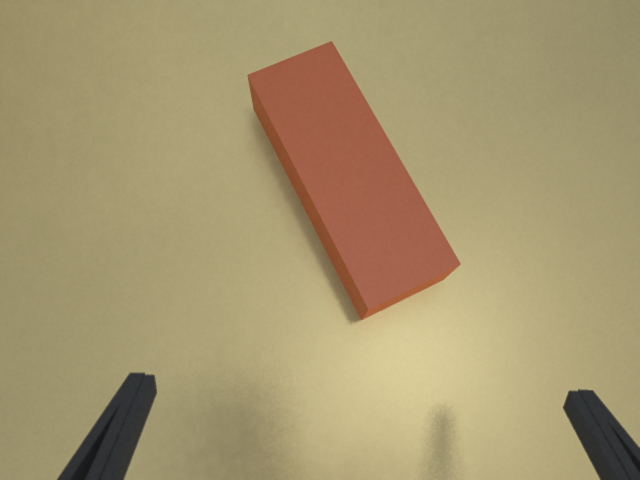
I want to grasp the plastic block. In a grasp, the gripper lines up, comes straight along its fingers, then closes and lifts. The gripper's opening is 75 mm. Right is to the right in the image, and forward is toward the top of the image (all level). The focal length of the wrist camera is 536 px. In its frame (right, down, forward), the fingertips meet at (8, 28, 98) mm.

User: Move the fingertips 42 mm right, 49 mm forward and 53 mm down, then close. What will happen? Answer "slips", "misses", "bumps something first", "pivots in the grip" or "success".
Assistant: bumps something first

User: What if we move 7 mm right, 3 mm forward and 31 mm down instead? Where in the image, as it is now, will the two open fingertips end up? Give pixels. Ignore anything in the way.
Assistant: (221, 372) and (530, 384)
